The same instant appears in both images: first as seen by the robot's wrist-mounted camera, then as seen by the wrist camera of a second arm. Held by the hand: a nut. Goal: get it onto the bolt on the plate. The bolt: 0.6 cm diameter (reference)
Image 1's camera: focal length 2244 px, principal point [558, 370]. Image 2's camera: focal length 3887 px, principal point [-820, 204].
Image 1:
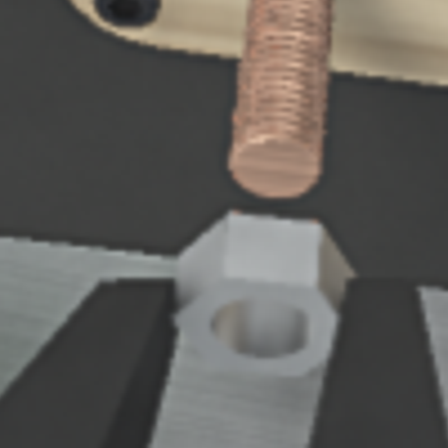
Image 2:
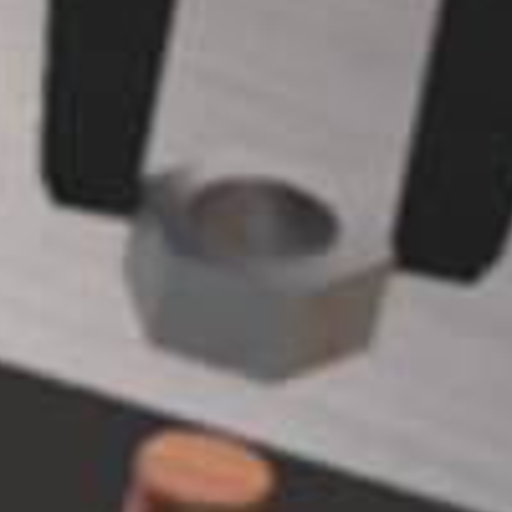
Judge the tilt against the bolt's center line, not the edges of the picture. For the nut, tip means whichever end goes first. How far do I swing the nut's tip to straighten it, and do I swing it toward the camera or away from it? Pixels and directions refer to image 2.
3°, toward the camera
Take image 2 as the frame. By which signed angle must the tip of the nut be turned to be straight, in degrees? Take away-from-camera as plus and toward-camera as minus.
-3°
